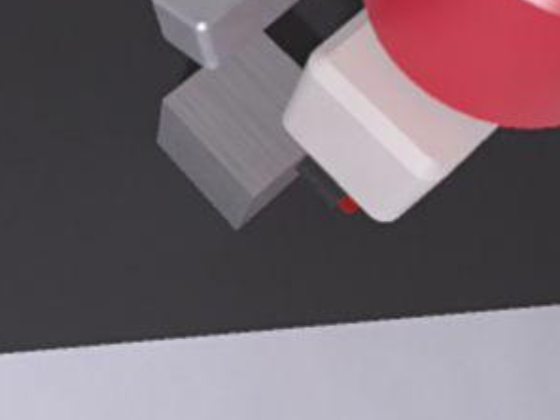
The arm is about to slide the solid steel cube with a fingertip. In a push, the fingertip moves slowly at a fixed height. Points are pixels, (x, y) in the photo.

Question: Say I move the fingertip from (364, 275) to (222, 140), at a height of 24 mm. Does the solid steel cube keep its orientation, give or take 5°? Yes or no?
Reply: No
